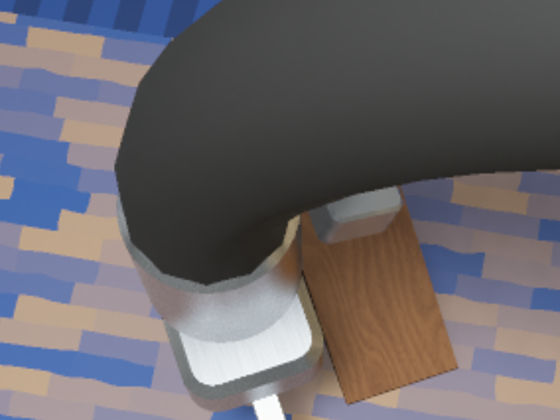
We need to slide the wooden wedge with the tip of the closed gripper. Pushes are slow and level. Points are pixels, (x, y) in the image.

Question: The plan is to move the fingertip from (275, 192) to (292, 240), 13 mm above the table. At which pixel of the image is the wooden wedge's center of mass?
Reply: (363, 273)

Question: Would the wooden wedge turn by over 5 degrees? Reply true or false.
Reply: true
